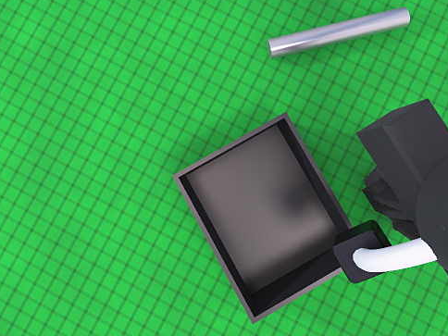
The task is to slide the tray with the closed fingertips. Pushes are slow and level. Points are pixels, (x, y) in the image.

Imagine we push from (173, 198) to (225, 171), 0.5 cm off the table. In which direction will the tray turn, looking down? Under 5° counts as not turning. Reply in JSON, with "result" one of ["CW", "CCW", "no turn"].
{"result": "CW"}
